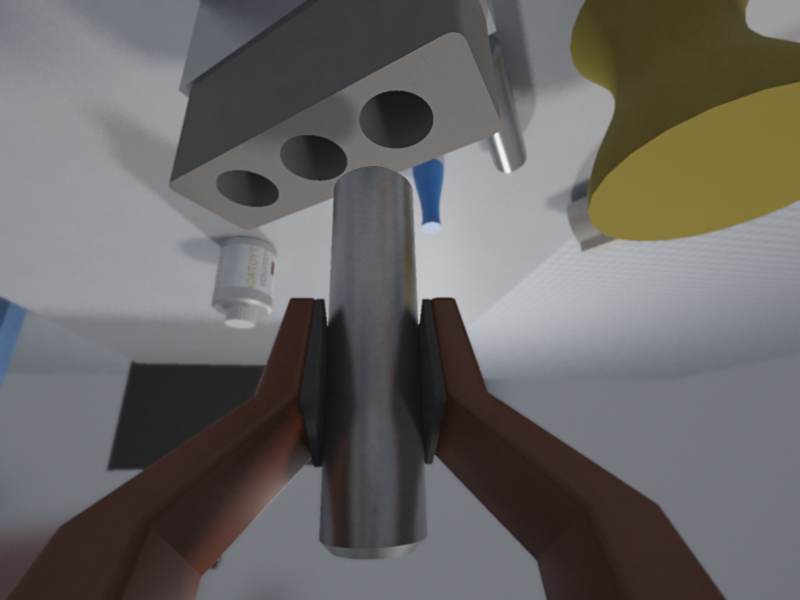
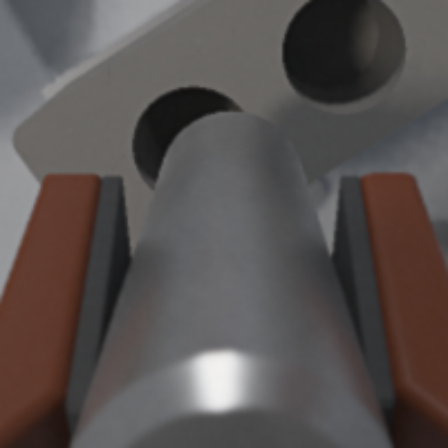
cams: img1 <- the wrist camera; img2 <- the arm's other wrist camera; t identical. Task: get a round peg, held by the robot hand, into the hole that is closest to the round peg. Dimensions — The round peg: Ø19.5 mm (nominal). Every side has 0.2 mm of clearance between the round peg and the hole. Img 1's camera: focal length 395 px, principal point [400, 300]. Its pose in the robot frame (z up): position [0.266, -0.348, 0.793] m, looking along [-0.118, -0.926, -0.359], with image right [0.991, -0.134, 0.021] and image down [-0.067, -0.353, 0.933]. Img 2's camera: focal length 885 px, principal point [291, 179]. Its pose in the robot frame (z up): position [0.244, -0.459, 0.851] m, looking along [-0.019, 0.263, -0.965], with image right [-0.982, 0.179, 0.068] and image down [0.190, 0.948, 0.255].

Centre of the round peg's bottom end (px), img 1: [373, 187]
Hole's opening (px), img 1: [396, 121]
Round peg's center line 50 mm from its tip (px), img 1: [373, 392]
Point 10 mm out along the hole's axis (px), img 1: [397, 151]
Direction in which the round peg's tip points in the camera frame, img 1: [-0.02, -0.93, 0.36]
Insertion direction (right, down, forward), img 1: [-0.02, -0.93, 0.36]
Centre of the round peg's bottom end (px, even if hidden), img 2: [232, 178]
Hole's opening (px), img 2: [194, 147]
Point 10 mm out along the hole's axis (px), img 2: [191, 162]
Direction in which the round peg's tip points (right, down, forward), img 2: [-0.06, -0.25, 0.97]
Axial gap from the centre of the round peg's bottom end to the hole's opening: 20.8 mm
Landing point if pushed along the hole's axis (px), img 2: [231, 145]
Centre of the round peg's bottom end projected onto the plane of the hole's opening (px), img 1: [373, 122]

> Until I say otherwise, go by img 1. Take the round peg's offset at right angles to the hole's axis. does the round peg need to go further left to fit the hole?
no

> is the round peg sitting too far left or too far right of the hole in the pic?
too far left
